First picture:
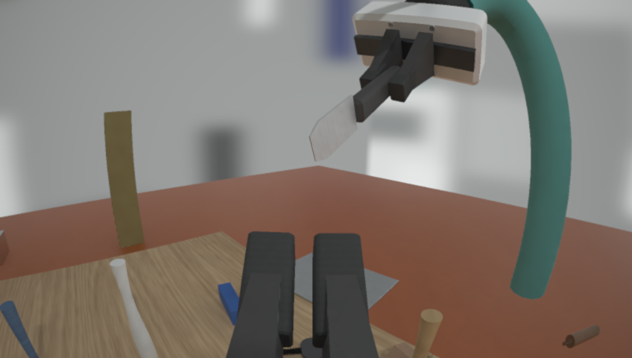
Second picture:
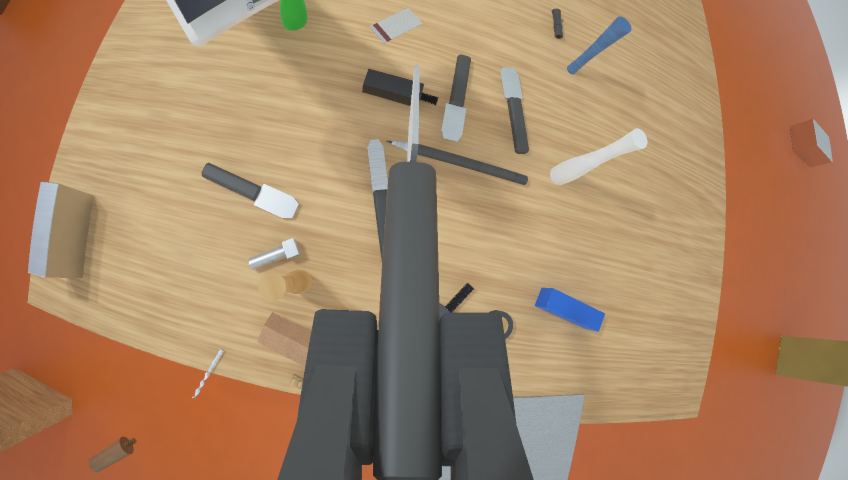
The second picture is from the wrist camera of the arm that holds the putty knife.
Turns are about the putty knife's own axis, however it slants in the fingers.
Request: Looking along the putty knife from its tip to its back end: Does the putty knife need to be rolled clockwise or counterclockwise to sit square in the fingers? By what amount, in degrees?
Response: Clockwise, 3°
